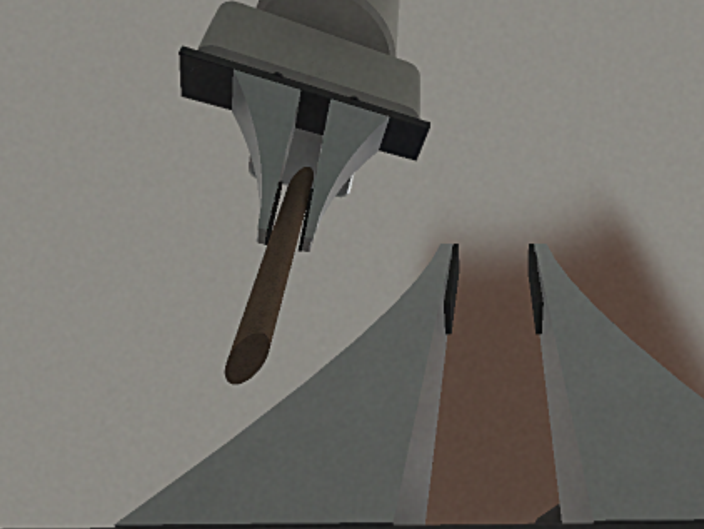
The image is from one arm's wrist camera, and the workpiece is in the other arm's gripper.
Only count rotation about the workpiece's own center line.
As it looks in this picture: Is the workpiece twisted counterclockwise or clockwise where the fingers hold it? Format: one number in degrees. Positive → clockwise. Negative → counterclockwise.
+14
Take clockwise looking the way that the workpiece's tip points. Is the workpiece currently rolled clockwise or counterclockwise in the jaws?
counterclockwise
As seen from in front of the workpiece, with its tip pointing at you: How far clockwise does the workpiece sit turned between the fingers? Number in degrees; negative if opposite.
+14
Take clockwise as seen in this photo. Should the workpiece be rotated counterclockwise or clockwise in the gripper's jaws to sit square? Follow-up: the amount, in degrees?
14° counterclockwise
